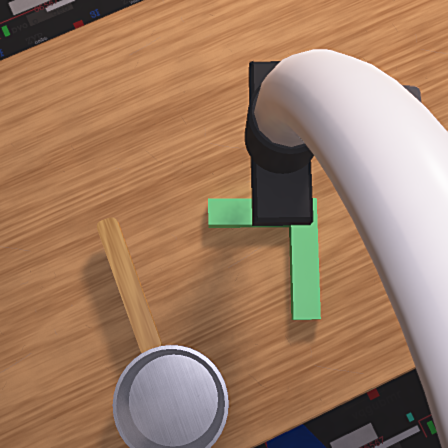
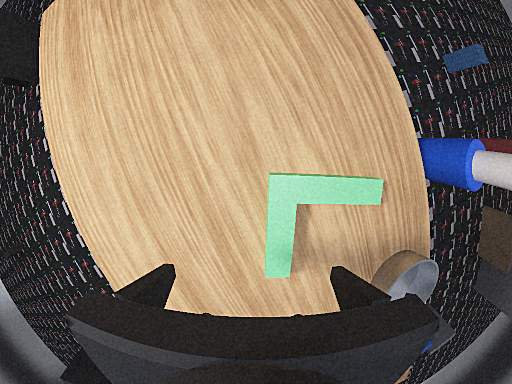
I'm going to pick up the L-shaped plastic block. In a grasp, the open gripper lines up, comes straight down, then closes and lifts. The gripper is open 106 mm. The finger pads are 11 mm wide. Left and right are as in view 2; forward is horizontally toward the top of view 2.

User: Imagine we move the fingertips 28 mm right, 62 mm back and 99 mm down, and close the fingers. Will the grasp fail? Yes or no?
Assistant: No

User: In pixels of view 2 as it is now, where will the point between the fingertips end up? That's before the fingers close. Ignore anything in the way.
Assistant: [277, 270]

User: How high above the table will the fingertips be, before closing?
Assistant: 8 mm
